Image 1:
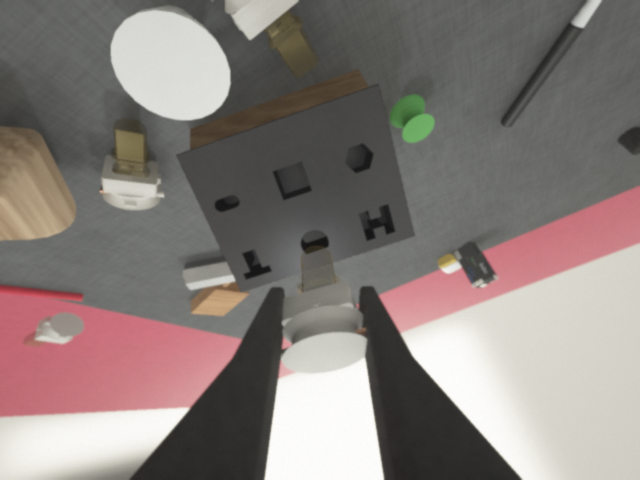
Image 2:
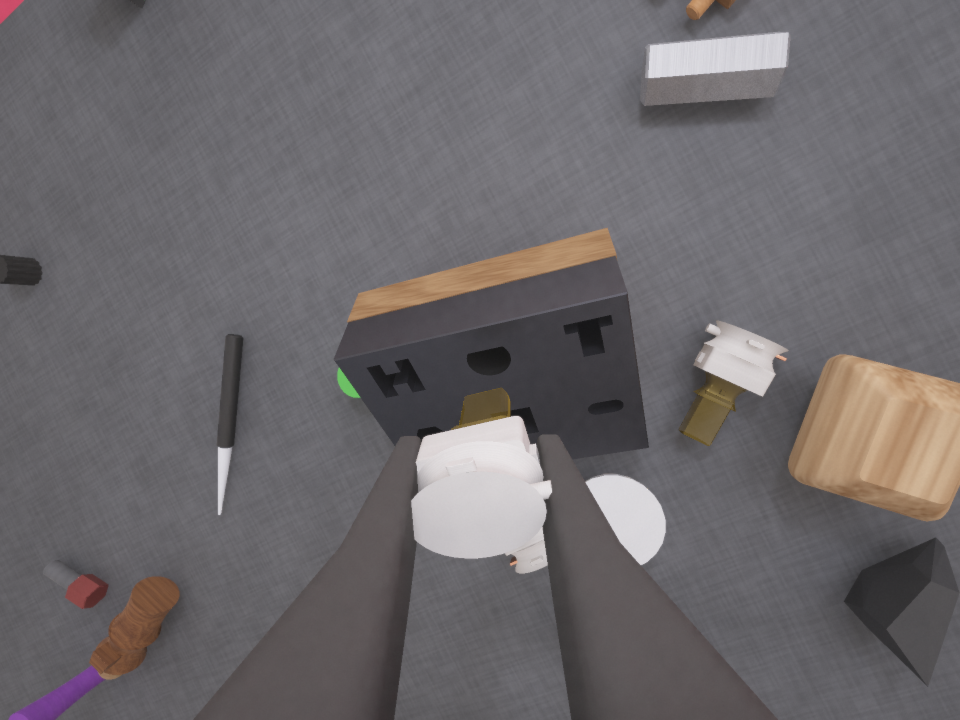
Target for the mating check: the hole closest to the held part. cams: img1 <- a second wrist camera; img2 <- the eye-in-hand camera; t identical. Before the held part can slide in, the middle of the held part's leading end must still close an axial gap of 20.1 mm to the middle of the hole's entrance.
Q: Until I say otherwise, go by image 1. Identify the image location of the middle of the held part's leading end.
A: [316, 257]
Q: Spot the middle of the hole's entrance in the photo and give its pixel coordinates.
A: [314, 243]
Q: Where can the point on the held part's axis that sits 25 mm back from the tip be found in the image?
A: [320, 296]
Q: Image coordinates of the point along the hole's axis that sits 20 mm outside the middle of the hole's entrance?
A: [316, 257]
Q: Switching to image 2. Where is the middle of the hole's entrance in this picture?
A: [488, 359]
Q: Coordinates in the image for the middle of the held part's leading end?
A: [487, 402]
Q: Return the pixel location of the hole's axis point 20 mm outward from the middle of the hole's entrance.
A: [487, 402]
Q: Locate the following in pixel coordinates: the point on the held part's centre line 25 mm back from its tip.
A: [482, 447]
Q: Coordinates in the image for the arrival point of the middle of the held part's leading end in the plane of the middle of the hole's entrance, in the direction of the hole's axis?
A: [488, 360]
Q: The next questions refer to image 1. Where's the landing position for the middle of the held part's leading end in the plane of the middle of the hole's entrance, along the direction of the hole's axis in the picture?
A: [314, 243]
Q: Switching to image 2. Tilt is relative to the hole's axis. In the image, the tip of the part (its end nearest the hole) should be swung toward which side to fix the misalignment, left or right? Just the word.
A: left
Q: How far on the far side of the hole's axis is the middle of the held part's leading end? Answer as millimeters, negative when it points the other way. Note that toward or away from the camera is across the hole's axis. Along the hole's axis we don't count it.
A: 0.2
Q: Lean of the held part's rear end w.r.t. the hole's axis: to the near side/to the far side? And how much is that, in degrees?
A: 18° to the near side
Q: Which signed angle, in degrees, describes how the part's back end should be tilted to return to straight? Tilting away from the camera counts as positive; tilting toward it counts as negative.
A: +18°
